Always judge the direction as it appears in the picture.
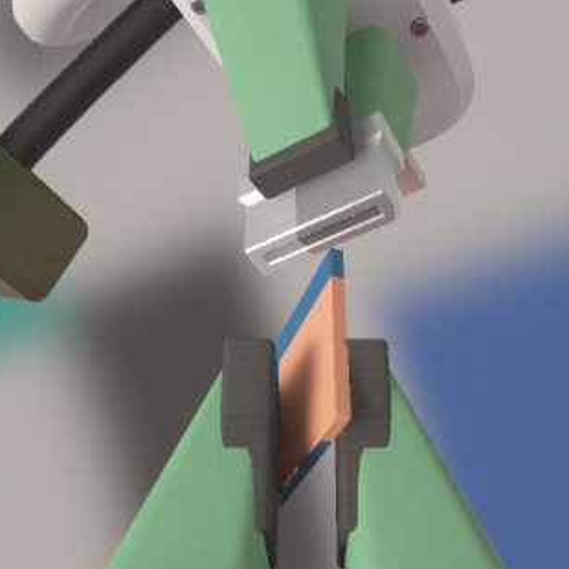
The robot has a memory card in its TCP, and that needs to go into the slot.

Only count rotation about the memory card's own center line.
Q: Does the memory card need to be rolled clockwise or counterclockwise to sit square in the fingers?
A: counterclockwise
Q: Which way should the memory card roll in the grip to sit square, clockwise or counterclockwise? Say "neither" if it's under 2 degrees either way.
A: counterclockwise
